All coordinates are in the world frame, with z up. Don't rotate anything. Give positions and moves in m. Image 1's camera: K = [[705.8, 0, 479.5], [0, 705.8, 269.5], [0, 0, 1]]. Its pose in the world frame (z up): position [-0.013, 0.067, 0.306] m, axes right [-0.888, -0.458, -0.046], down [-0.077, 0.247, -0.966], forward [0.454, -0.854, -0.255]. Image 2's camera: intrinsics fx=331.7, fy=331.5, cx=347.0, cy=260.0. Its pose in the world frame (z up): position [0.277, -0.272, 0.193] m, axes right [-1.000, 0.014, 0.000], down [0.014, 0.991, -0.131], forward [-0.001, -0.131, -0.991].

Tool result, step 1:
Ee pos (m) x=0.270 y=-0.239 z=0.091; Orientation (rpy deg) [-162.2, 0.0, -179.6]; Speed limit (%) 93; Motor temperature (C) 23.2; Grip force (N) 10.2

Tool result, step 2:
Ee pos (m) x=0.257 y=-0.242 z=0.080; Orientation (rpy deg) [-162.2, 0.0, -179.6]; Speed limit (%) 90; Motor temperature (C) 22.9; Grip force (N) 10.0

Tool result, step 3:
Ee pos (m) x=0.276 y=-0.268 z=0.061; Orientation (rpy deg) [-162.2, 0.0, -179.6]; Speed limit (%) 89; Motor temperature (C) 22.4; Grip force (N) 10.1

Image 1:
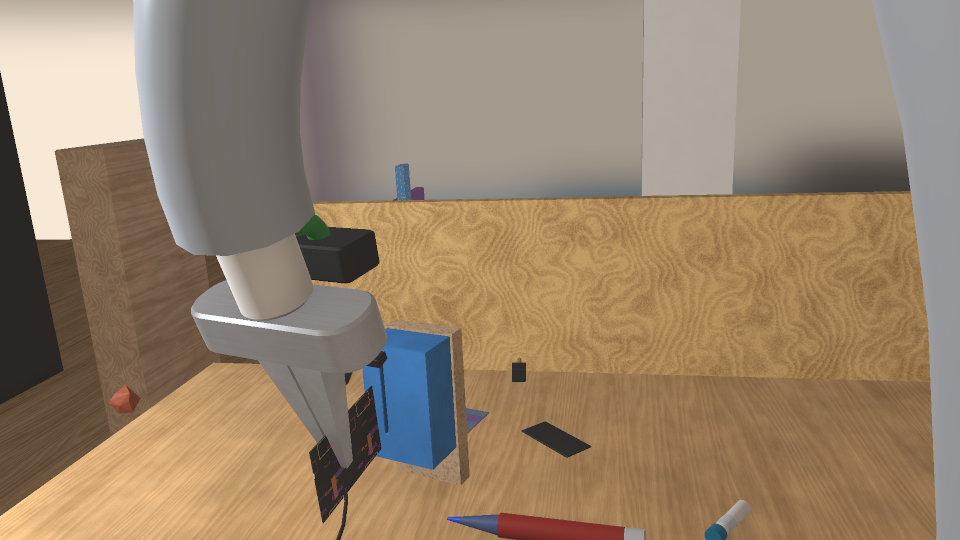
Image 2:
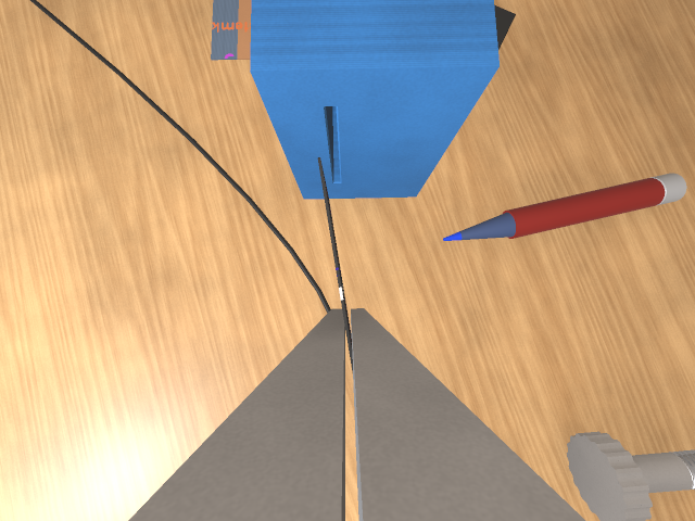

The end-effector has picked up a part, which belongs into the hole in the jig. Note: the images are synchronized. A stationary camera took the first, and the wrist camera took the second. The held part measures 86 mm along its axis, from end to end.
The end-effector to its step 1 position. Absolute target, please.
x=0.270 y=-0.239 z=0.091
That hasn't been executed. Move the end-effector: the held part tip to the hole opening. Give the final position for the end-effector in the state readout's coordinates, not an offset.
x=0.271 y=-0.273 z=0.074
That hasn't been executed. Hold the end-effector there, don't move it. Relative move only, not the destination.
x=0.000 y=0.000 z=0.000
